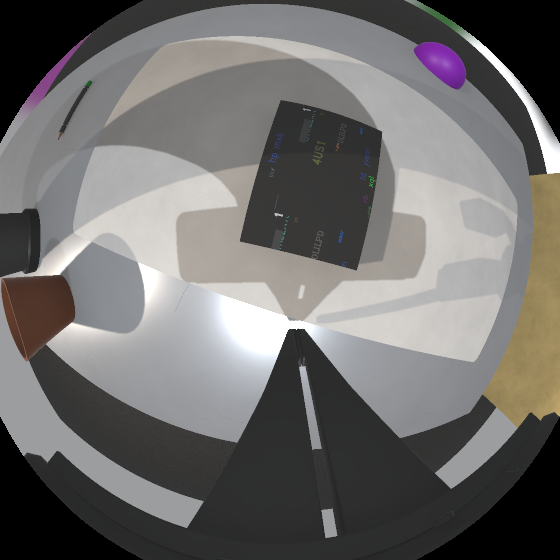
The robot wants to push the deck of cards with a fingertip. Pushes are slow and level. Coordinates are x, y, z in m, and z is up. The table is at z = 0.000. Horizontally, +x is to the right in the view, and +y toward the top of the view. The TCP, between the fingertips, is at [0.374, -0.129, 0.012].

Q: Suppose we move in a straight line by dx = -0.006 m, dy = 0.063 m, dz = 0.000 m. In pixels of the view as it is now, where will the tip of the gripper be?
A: [286, 217]

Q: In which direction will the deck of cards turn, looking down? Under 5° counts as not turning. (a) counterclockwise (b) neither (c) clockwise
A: c

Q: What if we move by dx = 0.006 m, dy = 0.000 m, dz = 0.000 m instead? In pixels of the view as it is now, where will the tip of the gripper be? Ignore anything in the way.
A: [306, 332]
